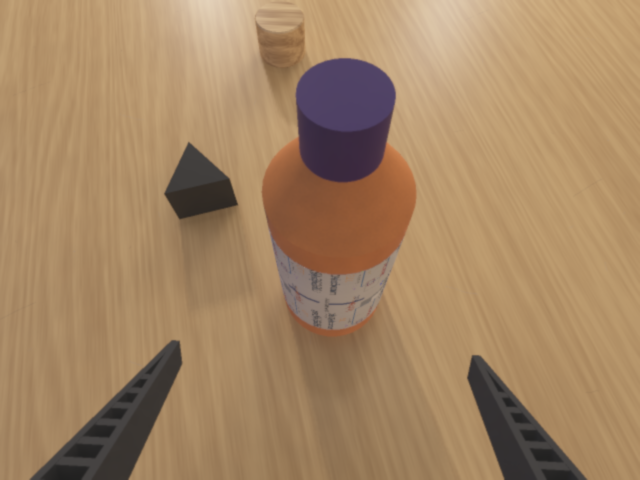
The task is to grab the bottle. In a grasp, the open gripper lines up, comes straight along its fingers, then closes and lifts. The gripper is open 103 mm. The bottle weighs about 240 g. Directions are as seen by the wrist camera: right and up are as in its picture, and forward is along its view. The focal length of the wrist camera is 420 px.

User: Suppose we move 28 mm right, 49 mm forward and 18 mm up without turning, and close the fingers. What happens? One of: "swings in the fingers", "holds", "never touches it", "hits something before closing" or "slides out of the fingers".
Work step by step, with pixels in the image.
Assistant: Open fingertips: (274, 287) and (492, 297)
Their height above the table: 52 mm
Way in: clear.
The fingers overlap it by 16 mm from their tips.
They meet a corner or a slope.
That's too steep for friction to hold.
Answer: slides out of the fingers
